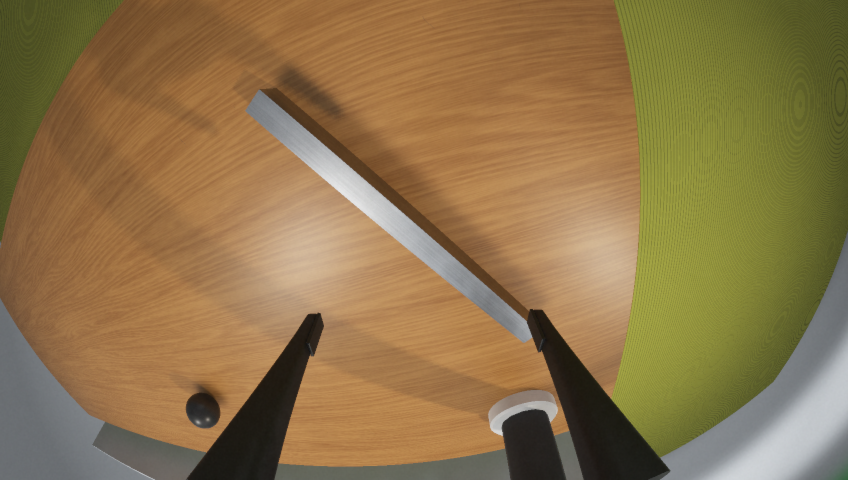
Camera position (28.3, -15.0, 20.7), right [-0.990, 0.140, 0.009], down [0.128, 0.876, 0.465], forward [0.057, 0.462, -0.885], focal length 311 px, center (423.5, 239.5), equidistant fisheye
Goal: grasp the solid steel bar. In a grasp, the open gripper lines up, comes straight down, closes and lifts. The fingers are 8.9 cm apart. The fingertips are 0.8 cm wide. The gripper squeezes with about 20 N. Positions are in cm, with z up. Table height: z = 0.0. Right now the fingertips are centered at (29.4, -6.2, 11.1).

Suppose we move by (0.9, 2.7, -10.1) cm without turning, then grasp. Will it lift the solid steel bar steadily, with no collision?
No

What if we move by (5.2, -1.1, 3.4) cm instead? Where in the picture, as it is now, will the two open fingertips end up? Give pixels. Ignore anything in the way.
(187, 355) and (401, 378)

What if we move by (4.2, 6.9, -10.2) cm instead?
(332, 302) and (438, 302)

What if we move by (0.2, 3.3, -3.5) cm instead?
(351, 321) and (504, 318)

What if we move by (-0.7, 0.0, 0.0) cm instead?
(336, 318) and (542, 312)

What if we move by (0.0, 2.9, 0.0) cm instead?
(342, 362) and (523, 358)

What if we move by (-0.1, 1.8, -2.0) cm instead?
(344, 319) and (517, 315)

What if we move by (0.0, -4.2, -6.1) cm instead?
(331, 183) and (495, 179)

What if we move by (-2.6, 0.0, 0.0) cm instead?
(380, 314) and (581, 305)
